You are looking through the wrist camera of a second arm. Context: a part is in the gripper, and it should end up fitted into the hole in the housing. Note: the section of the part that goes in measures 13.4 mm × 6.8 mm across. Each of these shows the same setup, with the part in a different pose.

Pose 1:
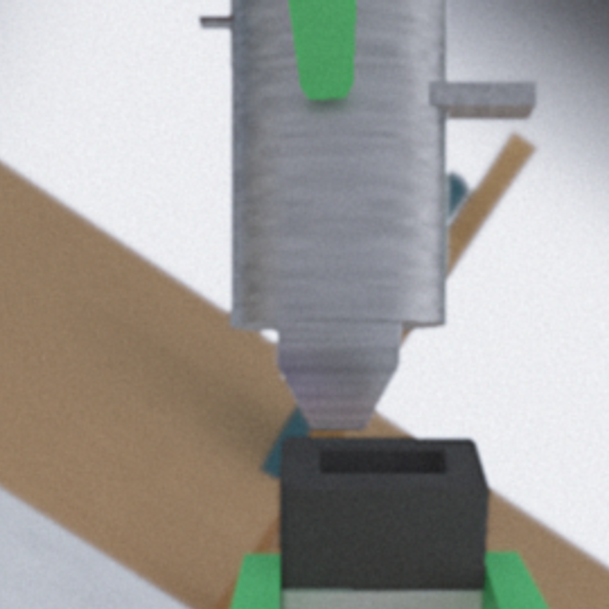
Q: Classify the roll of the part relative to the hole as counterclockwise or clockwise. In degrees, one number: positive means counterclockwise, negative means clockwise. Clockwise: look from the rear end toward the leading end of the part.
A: 0

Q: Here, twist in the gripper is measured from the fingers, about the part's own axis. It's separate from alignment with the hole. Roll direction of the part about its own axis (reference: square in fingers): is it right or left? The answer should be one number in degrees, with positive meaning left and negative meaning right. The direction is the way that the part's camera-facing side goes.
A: 0

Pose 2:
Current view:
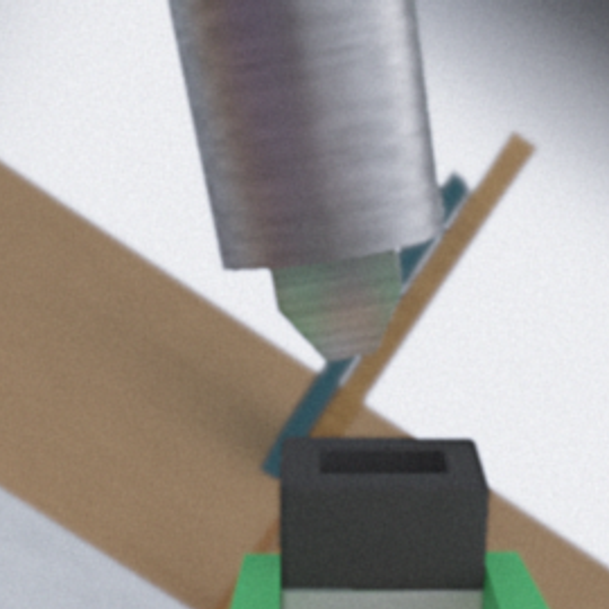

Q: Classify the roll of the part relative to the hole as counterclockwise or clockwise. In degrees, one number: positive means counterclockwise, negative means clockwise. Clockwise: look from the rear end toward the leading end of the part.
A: -1

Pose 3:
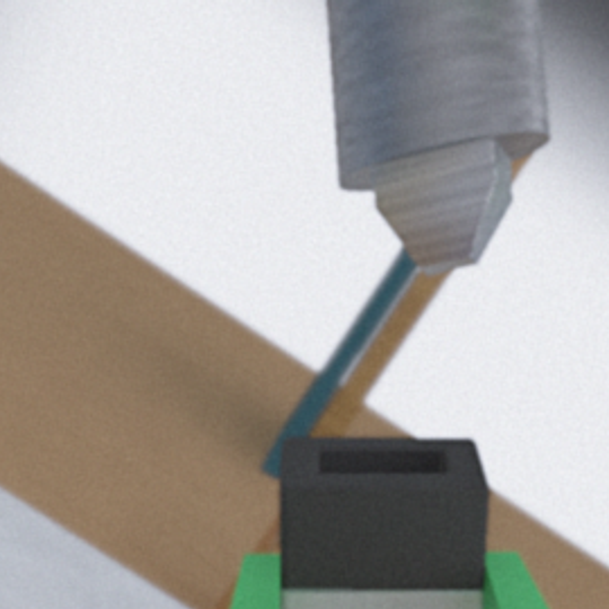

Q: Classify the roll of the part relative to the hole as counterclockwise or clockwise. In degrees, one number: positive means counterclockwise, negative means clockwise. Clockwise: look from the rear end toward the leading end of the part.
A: -24

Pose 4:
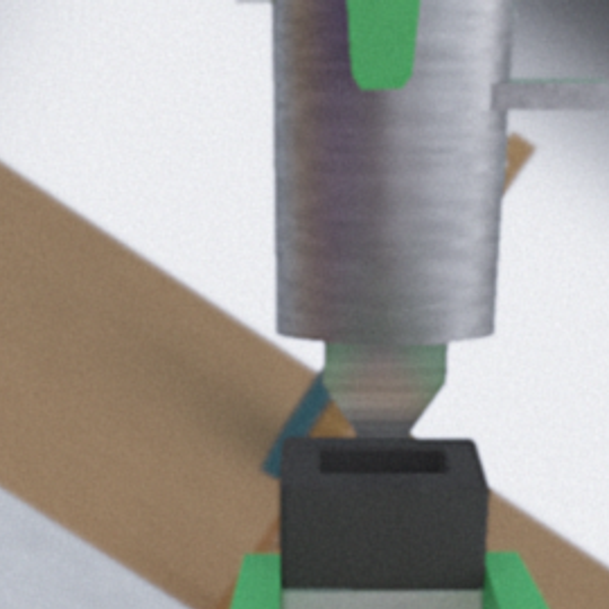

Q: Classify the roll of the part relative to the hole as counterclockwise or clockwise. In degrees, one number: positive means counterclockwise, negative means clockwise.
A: 0

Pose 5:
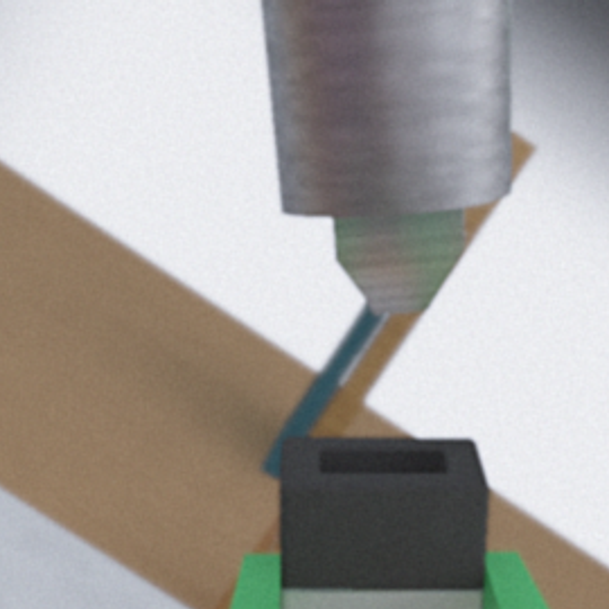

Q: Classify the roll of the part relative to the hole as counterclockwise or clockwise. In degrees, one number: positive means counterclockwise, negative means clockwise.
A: 0
